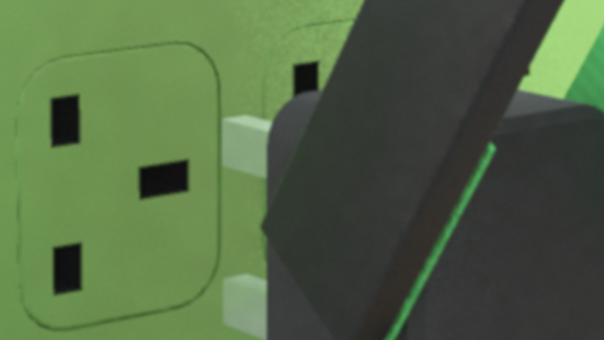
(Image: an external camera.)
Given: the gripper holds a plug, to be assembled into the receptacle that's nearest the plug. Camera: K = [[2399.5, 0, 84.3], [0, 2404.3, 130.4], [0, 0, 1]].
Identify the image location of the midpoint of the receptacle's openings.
(121, 186)
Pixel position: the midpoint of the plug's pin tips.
(287, 208)
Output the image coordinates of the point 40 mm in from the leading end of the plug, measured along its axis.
(489, 270)
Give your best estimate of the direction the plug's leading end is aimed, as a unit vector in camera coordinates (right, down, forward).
[-0.56, -0.16, 0.82]
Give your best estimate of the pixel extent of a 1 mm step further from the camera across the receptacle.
5.6
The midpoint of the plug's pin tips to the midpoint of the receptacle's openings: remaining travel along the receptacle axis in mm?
30.8 mm
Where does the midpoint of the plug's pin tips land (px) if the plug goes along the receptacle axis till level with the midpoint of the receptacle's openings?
(162, 166)
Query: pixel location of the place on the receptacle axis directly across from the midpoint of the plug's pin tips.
(244, 230)
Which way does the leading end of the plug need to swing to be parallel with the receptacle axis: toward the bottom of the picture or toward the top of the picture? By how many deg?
Up, 1°
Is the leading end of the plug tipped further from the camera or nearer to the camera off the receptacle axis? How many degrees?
Nearer, 1°
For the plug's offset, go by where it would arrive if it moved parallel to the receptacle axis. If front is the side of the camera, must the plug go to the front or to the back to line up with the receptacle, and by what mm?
To the front, 5.8 mm.
